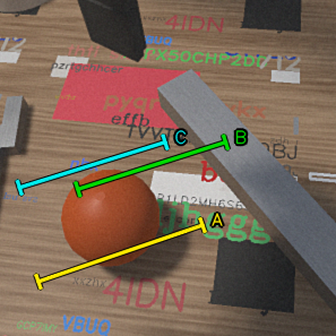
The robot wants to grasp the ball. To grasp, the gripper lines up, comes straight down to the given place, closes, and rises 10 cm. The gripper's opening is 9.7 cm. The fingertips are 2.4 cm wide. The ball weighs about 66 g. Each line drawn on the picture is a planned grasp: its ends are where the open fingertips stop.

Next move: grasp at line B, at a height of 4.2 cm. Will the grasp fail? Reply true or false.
true
